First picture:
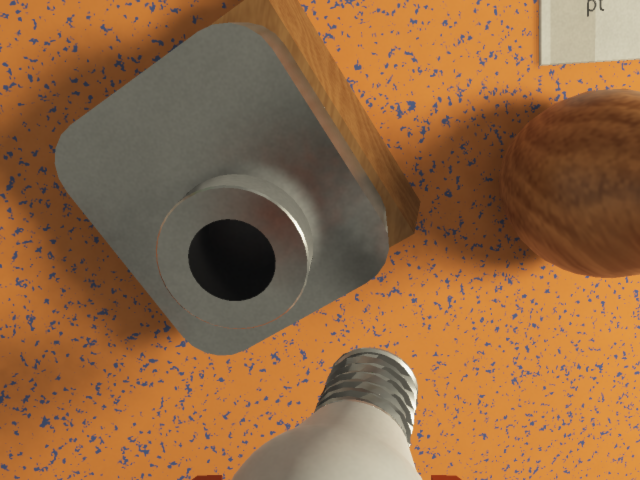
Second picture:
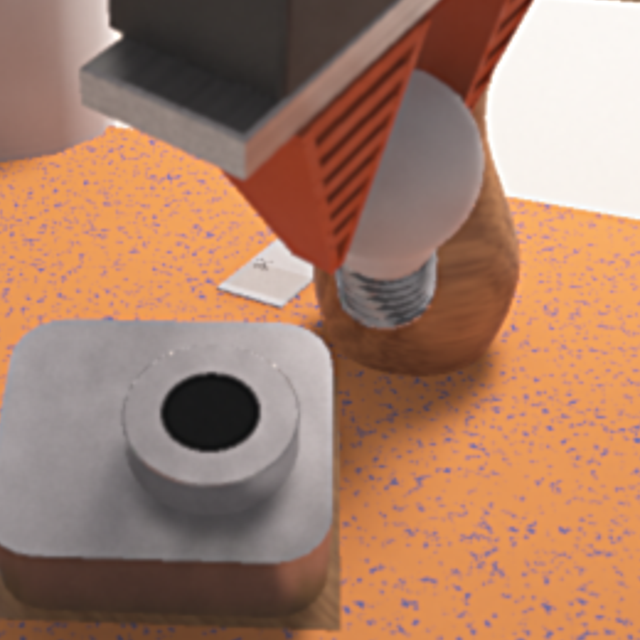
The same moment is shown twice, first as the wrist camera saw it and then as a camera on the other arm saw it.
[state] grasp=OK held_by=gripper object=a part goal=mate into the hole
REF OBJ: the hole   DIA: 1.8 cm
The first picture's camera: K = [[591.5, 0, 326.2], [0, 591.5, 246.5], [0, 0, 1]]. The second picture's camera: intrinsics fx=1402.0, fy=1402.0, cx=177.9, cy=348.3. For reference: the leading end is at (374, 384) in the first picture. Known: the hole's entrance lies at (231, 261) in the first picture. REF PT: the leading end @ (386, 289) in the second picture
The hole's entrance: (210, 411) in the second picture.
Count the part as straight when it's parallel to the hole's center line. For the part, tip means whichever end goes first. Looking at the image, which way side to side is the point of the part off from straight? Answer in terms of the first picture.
Right
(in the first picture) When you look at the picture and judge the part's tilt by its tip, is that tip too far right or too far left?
The tip is too far right.
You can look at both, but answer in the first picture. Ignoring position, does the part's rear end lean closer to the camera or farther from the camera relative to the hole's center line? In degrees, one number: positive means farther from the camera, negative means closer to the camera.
+4
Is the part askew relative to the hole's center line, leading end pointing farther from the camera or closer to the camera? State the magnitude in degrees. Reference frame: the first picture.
4° closer
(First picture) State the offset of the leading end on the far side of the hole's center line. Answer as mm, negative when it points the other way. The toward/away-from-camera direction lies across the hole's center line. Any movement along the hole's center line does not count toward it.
+11
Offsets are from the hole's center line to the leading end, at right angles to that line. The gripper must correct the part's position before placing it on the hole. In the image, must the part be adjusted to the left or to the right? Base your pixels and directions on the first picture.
To the left
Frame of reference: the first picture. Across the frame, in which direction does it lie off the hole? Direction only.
right
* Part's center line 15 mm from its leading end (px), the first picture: (358, 437)
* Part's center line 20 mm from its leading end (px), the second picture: (384, 224)
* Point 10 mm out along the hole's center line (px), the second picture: (208, 376)
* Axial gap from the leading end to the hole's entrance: 16 mm
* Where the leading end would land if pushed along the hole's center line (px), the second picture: (380, 348)
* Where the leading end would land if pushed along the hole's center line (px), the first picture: (373, 340)
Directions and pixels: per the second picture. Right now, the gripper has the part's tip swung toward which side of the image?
Right
